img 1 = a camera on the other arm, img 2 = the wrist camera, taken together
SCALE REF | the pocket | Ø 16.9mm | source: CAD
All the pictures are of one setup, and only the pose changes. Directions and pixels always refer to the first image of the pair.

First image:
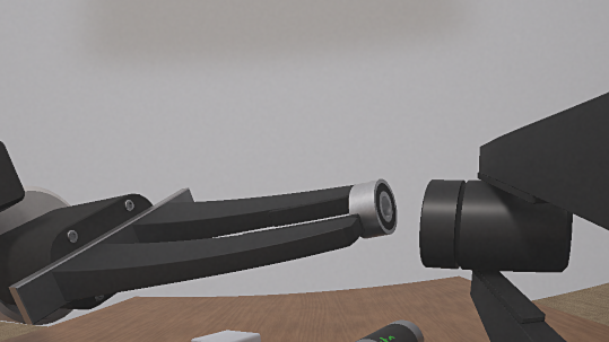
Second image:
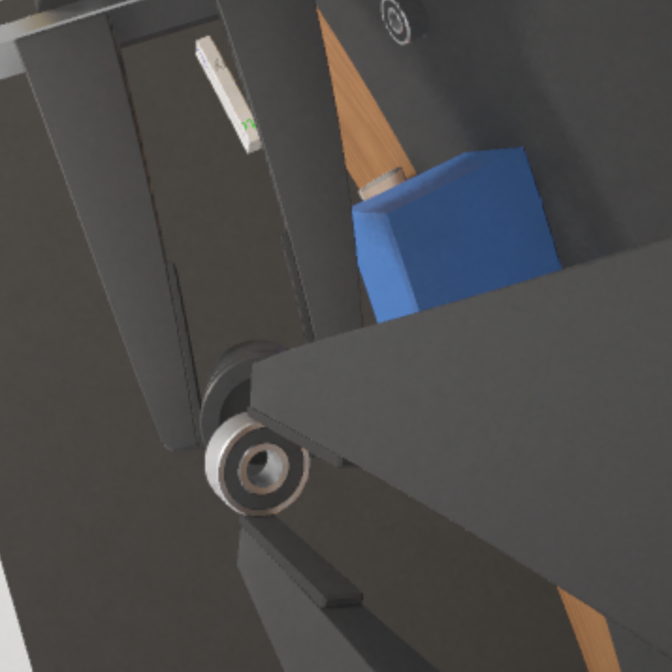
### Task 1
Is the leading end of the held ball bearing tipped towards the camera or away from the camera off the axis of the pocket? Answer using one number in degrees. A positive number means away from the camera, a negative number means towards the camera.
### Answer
-7

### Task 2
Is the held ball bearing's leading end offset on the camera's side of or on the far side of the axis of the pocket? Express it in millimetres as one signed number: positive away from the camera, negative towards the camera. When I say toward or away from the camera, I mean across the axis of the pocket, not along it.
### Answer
3

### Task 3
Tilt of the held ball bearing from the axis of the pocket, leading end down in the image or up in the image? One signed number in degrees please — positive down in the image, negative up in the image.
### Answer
-14

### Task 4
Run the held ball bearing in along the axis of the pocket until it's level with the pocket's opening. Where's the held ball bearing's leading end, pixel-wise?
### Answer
(432, 208)

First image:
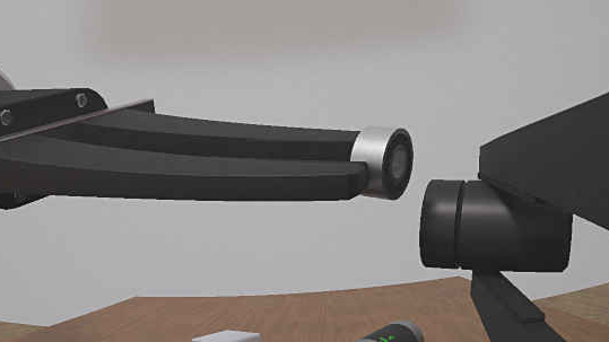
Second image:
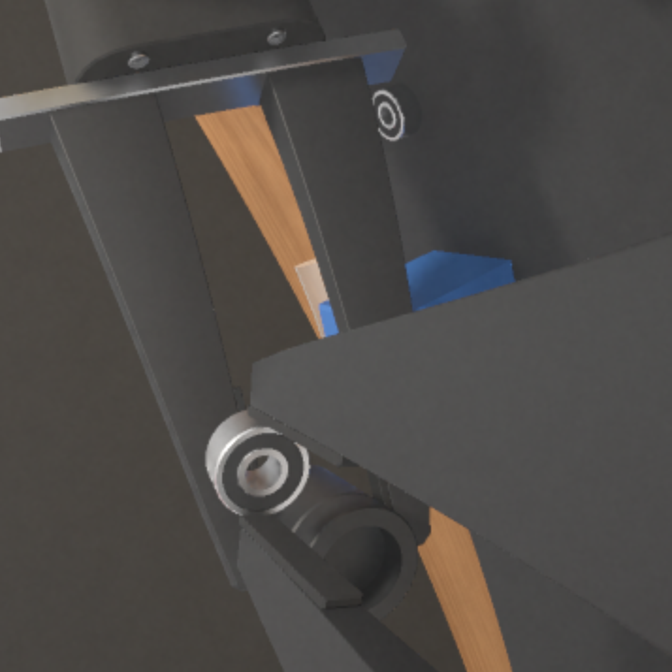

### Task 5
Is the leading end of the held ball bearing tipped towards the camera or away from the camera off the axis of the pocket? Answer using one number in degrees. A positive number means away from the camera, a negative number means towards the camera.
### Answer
-10

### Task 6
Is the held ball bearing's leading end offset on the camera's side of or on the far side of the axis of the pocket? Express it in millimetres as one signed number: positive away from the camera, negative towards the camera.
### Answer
-30

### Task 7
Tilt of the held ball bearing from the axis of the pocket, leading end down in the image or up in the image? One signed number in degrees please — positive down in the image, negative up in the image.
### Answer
6

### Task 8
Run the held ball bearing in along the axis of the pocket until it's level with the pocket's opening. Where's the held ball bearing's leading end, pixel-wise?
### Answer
(405, 164)

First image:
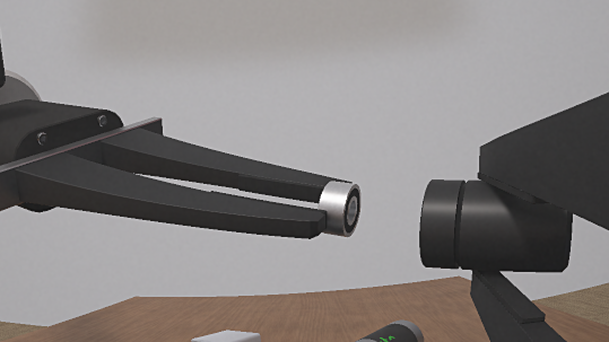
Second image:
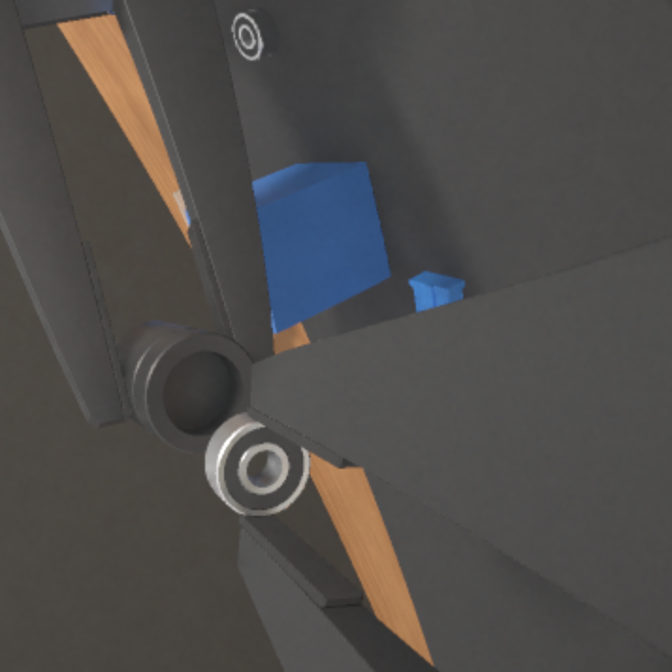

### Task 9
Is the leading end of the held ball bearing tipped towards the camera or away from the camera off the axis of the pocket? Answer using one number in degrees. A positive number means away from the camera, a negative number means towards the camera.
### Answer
2

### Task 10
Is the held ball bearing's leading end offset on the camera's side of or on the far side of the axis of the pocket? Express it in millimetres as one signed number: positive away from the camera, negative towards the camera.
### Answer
7

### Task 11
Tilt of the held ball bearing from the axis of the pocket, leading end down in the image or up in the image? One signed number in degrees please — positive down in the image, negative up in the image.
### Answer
4

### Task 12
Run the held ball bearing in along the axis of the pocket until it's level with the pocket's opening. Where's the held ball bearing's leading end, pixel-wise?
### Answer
(434, 214)

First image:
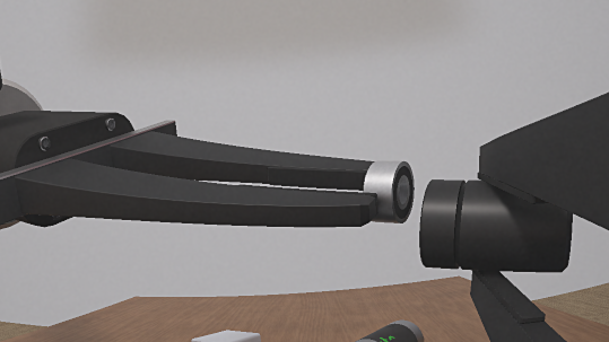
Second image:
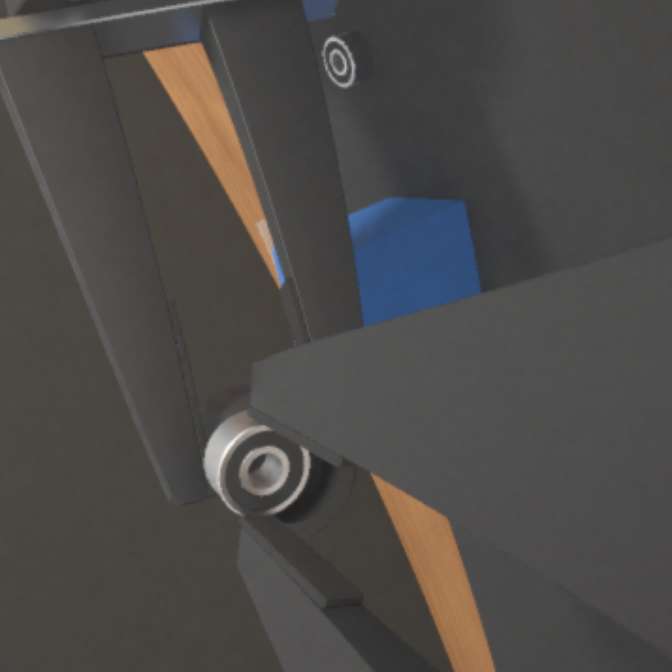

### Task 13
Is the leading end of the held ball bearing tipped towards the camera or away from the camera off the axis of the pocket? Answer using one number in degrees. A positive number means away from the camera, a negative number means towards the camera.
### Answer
-7

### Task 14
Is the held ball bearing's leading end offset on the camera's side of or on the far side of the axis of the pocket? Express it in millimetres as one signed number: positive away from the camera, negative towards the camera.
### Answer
-9

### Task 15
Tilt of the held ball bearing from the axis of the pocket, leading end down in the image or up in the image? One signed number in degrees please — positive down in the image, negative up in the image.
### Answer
0

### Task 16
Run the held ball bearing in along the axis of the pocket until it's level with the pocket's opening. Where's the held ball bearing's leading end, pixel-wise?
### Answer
(424, 192)

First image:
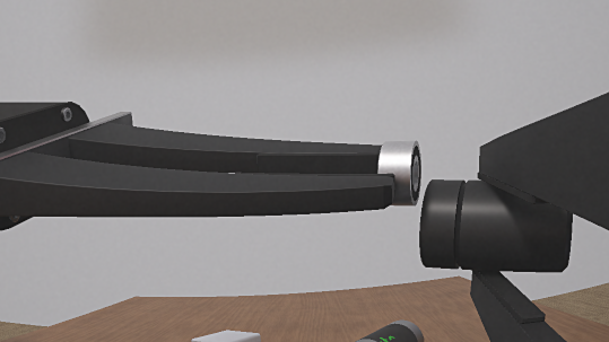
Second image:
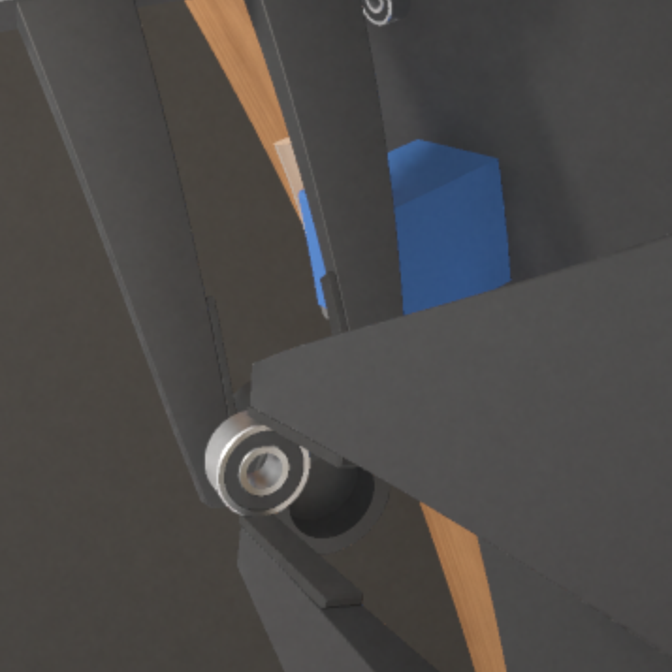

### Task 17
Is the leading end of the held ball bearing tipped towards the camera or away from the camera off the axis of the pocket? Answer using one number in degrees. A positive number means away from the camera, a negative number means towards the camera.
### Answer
3

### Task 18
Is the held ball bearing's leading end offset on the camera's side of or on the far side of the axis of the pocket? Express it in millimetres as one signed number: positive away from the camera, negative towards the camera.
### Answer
-15

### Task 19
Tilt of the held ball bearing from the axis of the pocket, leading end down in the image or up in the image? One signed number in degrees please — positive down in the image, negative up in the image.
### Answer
-1

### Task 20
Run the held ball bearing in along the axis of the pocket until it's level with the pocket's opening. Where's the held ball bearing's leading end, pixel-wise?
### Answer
(420, 173)
